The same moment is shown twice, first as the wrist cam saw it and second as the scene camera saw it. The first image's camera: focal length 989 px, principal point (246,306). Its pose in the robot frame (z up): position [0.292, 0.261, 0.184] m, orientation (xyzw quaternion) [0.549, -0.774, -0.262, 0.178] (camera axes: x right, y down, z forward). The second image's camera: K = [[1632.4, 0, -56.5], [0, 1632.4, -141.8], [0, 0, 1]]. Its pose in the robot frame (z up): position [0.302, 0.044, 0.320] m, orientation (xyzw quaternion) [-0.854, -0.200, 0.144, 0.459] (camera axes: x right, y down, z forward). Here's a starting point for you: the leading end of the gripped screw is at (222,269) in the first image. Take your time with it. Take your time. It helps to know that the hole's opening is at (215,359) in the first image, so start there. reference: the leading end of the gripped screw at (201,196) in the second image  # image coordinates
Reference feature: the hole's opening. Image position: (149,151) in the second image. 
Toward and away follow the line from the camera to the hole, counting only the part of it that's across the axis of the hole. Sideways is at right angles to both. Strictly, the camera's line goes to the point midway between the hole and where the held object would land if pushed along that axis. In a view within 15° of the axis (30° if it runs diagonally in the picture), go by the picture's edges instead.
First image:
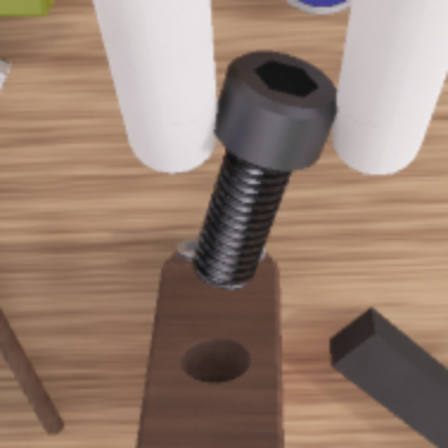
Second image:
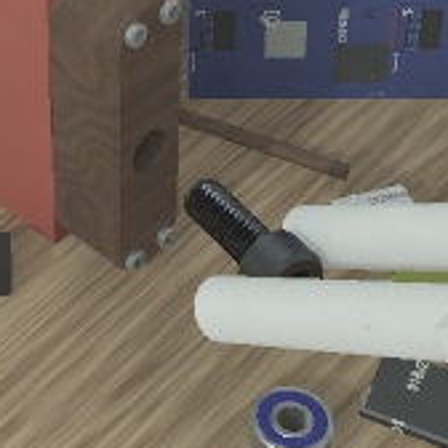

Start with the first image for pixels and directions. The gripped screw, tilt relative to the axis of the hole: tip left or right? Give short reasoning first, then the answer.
Tip at (222,269)
30 mm back along its center line: (278,102)
If it were straight, that would be at (219,85)
The difference has a component of 58.0 px right
At about 7.55 px/mm, that's 58.0 / 7.55 = 7.7 mm
Its tail end leans asin(7.7 / 30) = 15° that way, so its tip points left
Final answer: Left

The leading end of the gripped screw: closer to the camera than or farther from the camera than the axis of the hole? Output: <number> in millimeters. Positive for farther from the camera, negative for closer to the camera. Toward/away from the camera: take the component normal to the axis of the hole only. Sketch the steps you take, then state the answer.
The first image: tip at (222,269), hole at (215,359)
The second image: tip at (201,196), hole at (149,151)
Let g be the gap along the axis, d the offset away from the first image's camera, and s the offset to the right in the first image
s ≈ 1.3 mm
In the first image it looks 13.7 mm out along the axis: 0.77 g + 0.64 d = 13.7
In the second image it looks 2.2 mm across the axis (down is positive): 0.59 d + 0.81 s = 2.2
Solving: g = 16.2 mm, d = 1.9 mm
Final answer: 1.9

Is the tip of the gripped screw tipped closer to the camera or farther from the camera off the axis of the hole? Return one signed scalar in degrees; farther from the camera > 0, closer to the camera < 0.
6

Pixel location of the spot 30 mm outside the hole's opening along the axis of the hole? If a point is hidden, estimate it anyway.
(212,198)

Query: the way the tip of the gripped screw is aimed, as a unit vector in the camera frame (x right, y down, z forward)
[-0.26, 0.71, 0.65]

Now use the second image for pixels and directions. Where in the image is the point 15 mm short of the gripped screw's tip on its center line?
(241,235)

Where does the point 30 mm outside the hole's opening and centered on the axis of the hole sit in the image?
(254,218)

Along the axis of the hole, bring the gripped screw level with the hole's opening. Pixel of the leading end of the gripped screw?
(145,160)

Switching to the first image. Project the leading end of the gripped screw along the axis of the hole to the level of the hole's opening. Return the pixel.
(223,351)

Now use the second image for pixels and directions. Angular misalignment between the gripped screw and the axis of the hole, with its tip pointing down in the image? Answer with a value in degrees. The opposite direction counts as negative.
-9

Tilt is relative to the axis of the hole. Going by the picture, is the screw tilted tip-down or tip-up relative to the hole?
tip-up
